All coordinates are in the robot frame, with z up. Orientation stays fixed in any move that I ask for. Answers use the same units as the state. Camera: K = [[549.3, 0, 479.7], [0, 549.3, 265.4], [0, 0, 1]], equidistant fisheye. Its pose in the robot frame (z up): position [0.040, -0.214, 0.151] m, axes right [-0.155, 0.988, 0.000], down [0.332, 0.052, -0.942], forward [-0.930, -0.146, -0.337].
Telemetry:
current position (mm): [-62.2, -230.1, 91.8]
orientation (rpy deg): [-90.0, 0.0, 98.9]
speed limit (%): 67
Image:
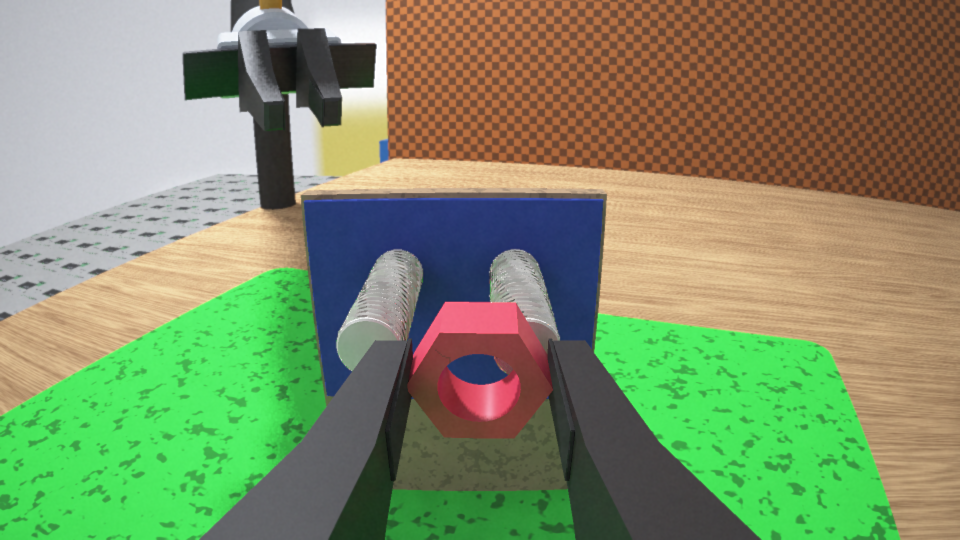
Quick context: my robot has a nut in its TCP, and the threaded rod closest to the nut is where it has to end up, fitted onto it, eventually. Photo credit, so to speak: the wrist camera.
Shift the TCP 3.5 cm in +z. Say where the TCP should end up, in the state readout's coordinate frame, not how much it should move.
[-62.2, -230.1, 126.8]
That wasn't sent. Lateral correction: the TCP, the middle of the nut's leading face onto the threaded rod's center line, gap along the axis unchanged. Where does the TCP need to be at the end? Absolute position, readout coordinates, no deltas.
[-63.8, -219.8, 91.5]
